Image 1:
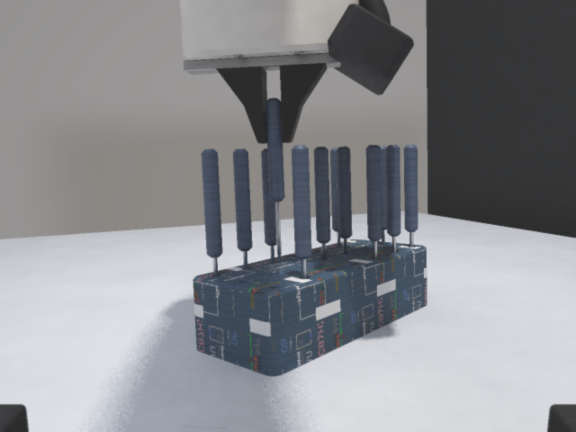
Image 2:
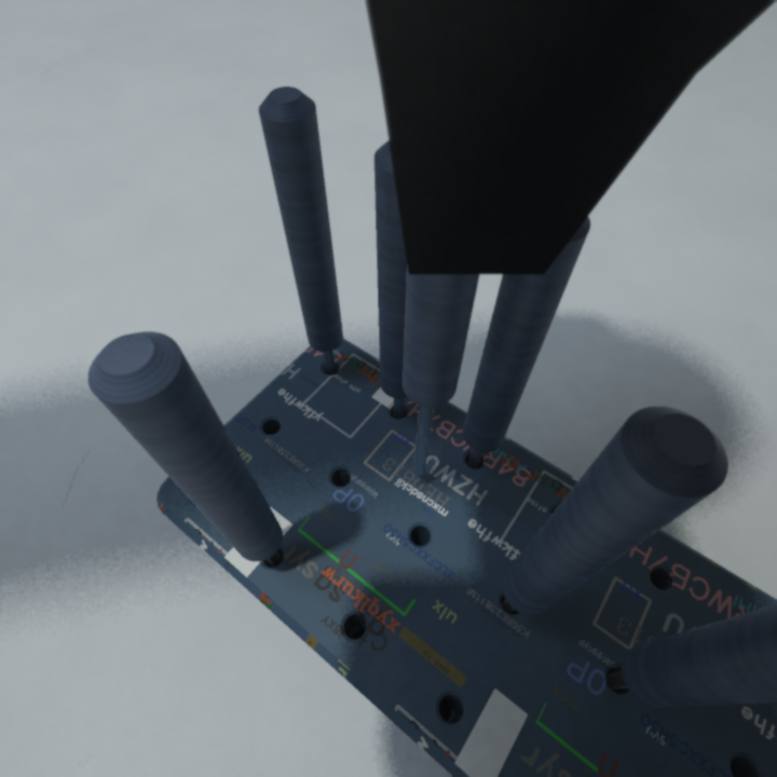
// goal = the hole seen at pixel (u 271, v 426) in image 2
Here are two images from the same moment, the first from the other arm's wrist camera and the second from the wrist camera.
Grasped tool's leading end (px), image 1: [279, 260]
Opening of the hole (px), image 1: [243, 280]
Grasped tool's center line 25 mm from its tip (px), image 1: [277, 218]
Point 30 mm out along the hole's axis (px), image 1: [240, 225]
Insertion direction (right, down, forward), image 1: [0.04, 0.99, 0.11]
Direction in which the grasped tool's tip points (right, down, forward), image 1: [0.04, 0.99, 0.11]
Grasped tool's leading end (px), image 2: [418, 476]
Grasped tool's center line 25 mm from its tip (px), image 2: [425, 421]
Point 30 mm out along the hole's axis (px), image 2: [241, 352]
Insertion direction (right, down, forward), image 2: [0.00, 0.56, 0.83]
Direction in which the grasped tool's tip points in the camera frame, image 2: [0.00, 0.56, 0.83]
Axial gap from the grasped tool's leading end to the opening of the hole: 3.8 mm
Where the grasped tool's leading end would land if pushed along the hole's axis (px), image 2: [417, 482]
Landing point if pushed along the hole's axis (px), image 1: [279, 266]
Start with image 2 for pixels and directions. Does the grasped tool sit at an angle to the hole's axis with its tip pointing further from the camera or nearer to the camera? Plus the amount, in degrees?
0 degrees
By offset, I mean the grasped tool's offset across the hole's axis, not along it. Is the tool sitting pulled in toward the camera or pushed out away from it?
Pulled in toward the camera, 22.8 mm.
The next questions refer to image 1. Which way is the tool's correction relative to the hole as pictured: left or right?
Left
